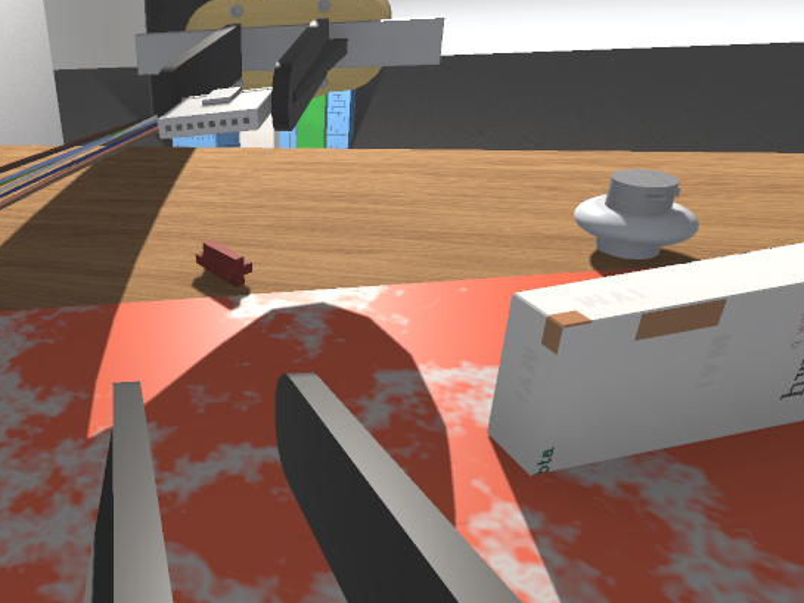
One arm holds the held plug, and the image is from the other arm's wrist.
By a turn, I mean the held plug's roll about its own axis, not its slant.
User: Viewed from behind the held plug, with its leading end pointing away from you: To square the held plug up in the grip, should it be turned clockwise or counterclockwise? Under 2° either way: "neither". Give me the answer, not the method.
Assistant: counterclockwise
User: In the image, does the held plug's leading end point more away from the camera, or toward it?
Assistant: toward
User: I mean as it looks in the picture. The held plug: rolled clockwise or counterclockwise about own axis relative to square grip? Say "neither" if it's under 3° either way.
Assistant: counterclockwise
